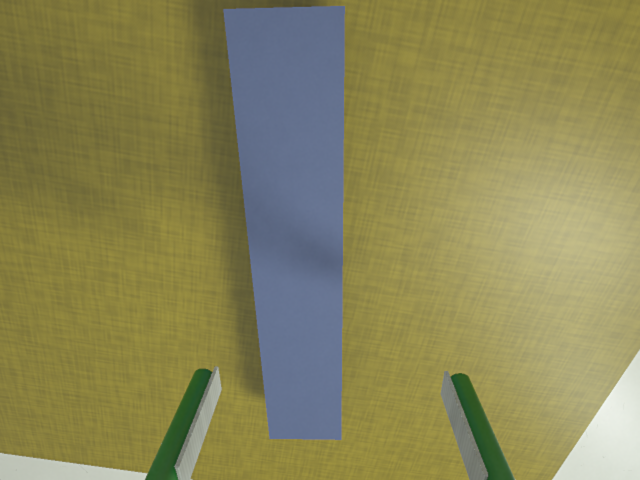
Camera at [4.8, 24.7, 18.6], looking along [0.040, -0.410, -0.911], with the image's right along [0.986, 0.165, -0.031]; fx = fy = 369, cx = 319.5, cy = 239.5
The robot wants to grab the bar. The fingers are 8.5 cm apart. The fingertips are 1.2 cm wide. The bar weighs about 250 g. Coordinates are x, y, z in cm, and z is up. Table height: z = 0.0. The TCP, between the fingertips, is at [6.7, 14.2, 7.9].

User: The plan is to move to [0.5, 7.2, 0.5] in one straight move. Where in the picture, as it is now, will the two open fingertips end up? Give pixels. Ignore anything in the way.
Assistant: [149, 358] and [281, 360]

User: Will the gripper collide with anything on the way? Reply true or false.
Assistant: true

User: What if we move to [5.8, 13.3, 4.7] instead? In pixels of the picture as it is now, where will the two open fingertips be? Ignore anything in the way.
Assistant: [218, 339] and [399, 342]

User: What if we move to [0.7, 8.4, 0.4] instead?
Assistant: [153, 343] and [288, 345]

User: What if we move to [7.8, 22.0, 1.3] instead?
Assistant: [293, 149] and [479, 149]

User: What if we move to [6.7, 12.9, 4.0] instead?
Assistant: [240, 337] and [413, 340]
